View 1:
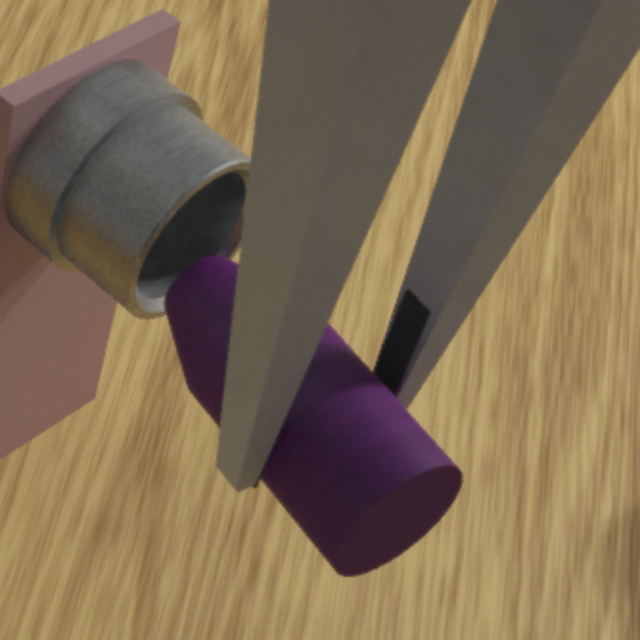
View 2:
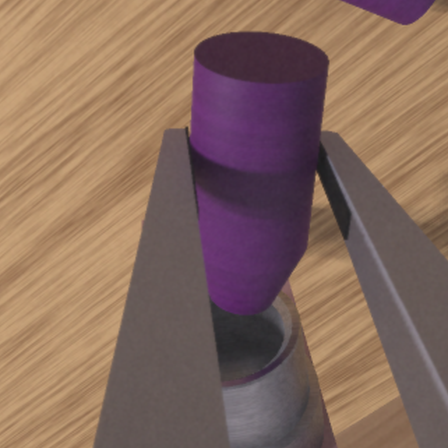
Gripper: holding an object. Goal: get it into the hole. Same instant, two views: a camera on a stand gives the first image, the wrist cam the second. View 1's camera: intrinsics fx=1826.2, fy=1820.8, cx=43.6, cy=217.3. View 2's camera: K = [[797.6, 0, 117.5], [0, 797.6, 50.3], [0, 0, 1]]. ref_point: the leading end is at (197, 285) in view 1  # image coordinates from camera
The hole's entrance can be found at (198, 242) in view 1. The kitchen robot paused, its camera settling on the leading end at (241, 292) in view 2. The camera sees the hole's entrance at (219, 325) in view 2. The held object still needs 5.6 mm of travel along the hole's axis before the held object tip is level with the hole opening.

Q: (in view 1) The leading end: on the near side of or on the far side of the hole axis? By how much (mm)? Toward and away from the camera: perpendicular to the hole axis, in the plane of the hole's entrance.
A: Near side, 1.7 mm

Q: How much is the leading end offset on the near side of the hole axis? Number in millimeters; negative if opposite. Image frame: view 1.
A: +1.7

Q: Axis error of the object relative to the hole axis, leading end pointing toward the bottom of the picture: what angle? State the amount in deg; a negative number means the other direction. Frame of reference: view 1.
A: -9

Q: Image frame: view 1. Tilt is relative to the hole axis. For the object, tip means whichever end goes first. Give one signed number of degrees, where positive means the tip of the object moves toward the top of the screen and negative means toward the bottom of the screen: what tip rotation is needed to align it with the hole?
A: -9

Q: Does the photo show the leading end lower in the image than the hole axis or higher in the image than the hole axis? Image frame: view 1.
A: Lower

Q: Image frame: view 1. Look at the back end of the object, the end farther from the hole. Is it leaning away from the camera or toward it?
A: Toward it
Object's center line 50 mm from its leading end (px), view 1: (386, 507)
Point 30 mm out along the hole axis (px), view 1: (333, 350)
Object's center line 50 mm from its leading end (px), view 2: (259, 70)
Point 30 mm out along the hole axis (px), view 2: (197, 205)
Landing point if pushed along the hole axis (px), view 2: (244, 313)
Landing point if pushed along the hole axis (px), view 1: (173, 266)
